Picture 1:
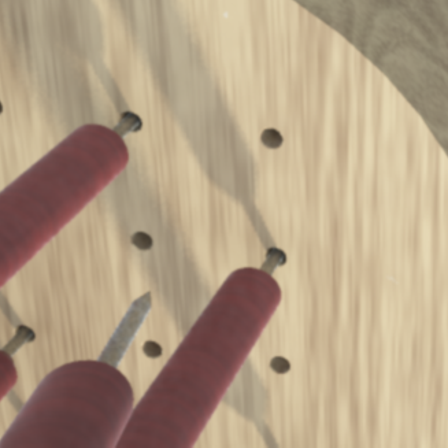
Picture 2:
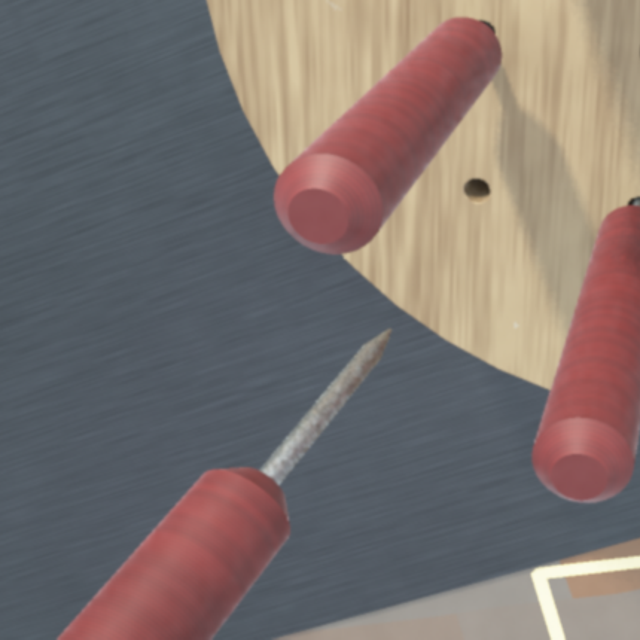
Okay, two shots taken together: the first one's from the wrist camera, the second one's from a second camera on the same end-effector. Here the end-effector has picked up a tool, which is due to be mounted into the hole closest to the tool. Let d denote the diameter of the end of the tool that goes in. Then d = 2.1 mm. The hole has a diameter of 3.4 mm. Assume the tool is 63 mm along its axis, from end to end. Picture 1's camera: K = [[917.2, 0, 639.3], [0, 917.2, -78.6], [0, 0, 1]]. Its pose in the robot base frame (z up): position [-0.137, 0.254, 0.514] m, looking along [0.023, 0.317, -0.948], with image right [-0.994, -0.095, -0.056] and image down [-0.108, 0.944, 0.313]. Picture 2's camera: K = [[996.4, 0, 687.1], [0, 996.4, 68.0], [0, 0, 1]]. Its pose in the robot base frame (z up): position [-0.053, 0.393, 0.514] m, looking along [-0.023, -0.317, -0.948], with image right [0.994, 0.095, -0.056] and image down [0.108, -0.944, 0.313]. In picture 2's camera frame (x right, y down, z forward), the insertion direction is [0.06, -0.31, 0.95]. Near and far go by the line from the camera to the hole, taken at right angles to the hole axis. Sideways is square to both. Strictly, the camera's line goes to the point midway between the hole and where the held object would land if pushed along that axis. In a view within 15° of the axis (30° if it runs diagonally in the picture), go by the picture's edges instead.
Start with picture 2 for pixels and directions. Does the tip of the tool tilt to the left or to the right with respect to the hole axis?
Right

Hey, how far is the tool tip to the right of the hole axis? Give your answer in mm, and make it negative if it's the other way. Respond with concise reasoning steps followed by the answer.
Tip at (390, 329), hole at (477, 190)
Gap along the axis ≈ 32.8 mm
Pushed straight in, it lands at (475, 188)
Its miss has a component of 2.4 px to the left
Scale that way ≈ 7.7 px/mm
Offset = 2.4 / 7.7 = 0.3 mm
Answer: -0.3

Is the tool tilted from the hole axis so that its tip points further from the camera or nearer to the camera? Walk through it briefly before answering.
If it were straight, the tool would be seen about 38° from end-on
It's seen about 57° from end-on
Its rear end leans 57 - 38 = 19° further from the camera, so its tip points nearer to the camera
Answer: Nearer

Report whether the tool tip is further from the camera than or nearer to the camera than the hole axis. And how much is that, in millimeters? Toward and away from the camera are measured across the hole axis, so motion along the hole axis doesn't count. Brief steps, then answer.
Picture 2: tip at (390, 329), hole at (477, 190)
Picture 1: tip at (149, 292), hole at (271, 138)
Let g be the gap along the axis, d the offset away from picture 2's camera, and s the offset to the right in picture 2
s ≈ -0.3 mm
In picture 2 it looks 15.9 mm out along the axis: 0.49 g + 0.87 d = 15.9
In picture 1 it looks 20.9 mm out along the axis: 0.64 g - 0.76 d + 0.11 s = 20.9
Solving: g = 32.6 mm, d = -0.1 mm
Answer: 0.1 mm nearer
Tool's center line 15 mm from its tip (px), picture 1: (105, 366)
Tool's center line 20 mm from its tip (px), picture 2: (253, 496)
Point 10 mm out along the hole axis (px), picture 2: (455, 226)
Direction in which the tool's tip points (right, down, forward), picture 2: [0.33, -0.48, 0.81]
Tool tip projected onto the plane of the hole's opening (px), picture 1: (272, 140)
